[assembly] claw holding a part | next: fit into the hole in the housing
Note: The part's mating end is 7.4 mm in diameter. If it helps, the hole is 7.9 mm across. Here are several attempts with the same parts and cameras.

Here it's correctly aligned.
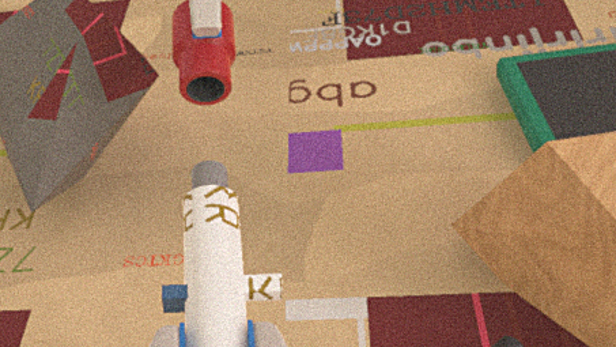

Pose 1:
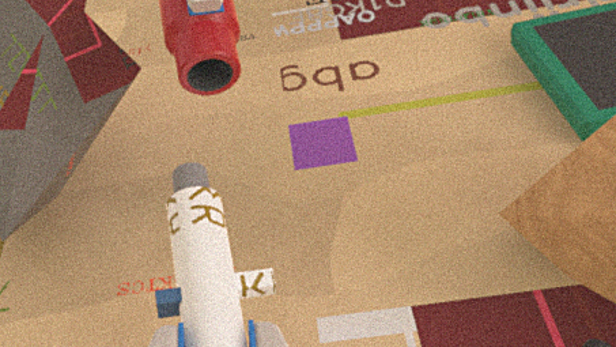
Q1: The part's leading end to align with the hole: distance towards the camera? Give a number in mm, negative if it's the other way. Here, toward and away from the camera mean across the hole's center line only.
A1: 26

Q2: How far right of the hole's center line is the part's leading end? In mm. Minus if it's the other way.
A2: -7

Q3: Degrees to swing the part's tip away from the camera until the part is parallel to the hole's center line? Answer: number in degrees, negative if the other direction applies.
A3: 0

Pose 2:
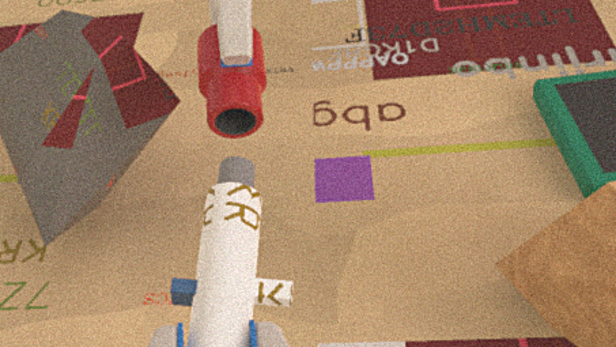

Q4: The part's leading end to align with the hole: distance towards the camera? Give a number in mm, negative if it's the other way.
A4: 3

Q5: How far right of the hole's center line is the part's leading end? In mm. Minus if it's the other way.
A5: 0

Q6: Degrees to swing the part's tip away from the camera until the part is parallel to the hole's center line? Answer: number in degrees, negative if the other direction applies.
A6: 2

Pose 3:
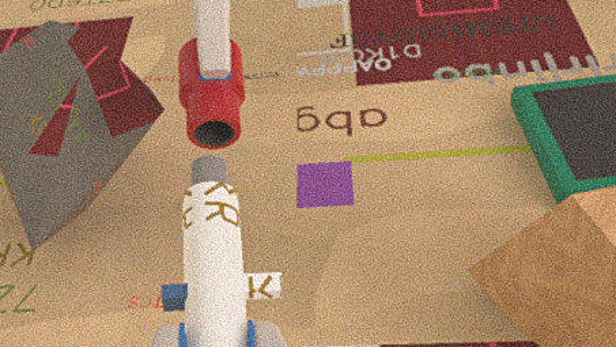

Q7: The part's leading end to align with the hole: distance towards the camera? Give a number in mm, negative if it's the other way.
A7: -3

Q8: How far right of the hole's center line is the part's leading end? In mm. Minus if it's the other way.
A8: -1

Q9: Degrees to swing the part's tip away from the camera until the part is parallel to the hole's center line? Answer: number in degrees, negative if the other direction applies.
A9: 2

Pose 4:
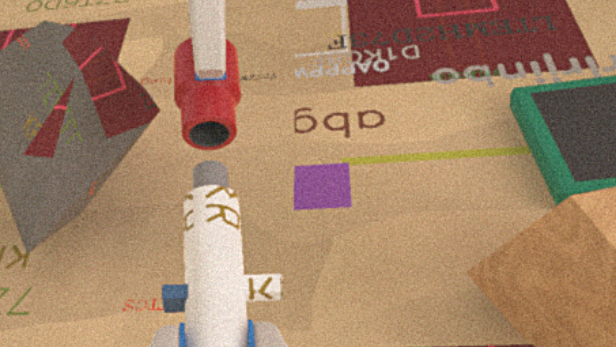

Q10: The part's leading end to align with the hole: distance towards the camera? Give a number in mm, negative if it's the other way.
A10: 0

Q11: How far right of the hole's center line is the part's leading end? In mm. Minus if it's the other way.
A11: 0

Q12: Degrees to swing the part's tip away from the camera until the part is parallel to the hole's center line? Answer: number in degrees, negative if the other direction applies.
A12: 0

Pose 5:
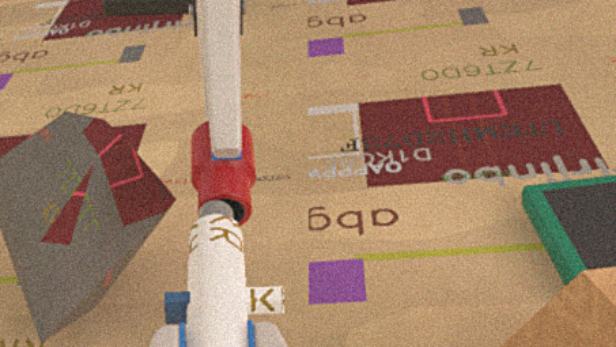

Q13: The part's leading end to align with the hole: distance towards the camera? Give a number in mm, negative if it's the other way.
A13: -3

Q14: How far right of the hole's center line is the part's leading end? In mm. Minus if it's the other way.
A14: -2

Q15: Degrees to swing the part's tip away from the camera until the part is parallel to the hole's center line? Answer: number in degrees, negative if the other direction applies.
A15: -11

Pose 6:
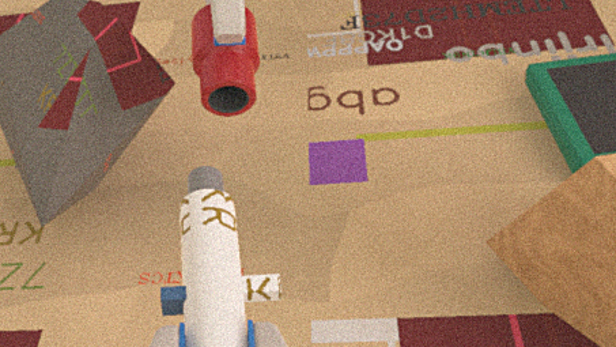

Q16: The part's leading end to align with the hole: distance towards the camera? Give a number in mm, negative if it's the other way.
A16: 8

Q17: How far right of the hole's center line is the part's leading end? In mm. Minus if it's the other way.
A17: -6

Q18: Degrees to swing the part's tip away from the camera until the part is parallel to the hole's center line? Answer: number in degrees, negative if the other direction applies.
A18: -3

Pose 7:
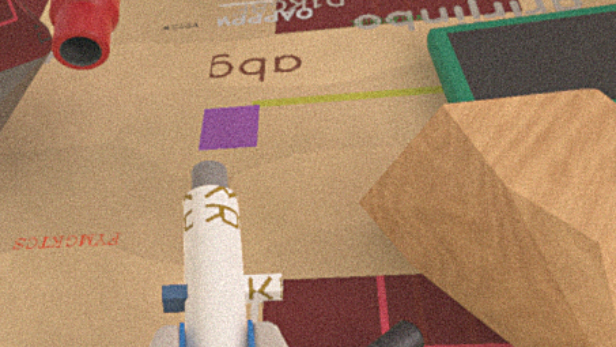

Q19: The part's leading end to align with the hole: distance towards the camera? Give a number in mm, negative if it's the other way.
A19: 16

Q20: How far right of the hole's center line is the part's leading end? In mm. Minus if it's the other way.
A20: 27

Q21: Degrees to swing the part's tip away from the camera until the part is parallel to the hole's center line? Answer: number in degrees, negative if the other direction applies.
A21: 0
